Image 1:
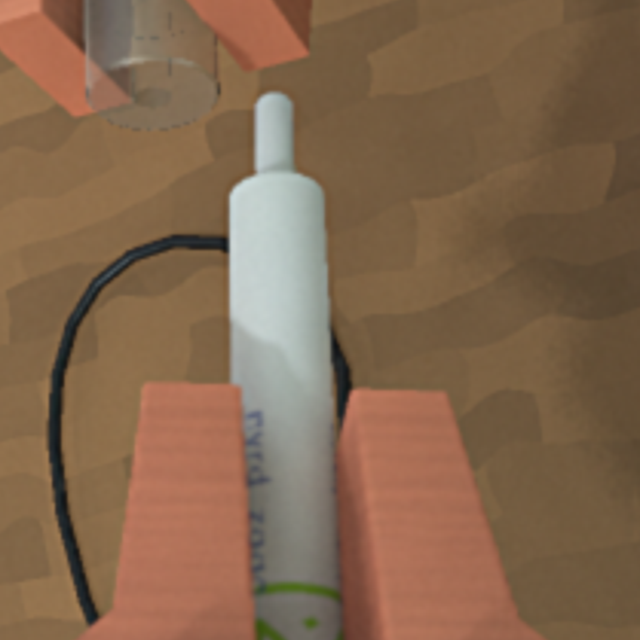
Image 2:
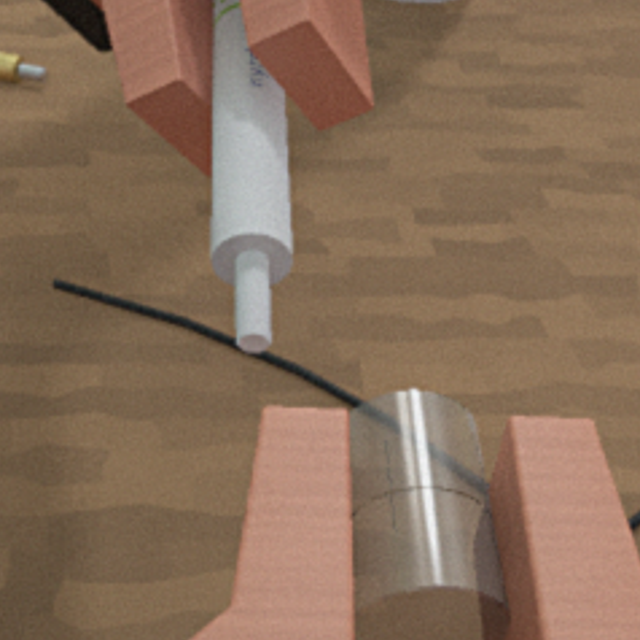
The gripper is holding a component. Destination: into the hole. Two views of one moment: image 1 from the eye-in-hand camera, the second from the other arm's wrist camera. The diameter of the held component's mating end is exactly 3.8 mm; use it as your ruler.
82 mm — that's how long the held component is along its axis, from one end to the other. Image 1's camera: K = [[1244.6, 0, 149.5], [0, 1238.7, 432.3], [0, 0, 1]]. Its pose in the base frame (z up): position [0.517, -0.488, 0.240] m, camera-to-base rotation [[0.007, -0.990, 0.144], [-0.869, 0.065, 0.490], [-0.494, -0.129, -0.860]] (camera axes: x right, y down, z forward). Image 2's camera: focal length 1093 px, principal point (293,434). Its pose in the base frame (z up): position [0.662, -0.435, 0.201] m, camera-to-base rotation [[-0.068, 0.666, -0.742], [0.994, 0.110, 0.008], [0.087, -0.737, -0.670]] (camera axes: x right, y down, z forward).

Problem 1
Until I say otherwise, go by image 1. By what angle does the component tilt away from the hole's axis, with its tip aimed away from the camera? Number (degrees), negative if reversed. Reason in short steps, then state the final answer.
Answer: If it were straight, the component would be seen about 59° from end-on
It's seen about 51° from end-on
Its tail end leans 59 - 51 = 8° closer to the camera, so its tip points farther from the camera
=> +8
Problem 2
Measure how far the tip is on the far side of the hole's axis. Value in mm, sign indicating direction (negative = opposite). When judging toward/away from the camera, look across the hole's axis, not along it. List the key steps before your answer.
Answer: Image 1: tip at (273,103), hole at (152,97)
Image 2: tip at (253,343), hole at (405,437)
Let g be the gap along the axis, d the offset away from image 1's camera, and s the offset to the right in image 1
s ≈ 12.9 mm
In image 1 it looks 0.9 mm out along the axis: 0.85 g + 0.53 d - 0.03 s = 0.9
In image 2 it looks 11.9 mm out along the axis: 0.76 g - 0.64 d - 0.14 s = 11.9
Solving: g = 8.5 mm, d = -11.3 mm
=> -11.3
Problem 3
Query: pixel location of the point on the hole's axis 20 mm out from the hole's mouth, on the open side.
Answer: (157,258)
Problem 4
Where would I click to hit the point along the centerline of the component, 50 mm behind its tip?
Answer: (286,572)
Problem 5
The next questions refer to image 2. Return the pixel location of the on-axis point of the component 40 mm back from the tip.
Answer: (248,97)
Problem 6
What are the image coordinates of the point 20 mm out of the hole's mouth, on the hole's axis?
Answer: (390,310)
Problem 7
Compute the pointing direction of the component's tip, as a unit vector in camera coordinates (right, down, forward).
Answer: [0.04, 0.83, -0.55]
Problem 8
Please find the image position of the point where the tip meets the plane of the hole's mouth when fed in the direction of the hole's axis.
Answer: (253,401)
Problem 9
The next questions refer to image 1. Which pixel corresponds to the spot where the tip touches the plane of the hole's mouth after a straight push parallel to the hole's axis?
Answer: (269,31)
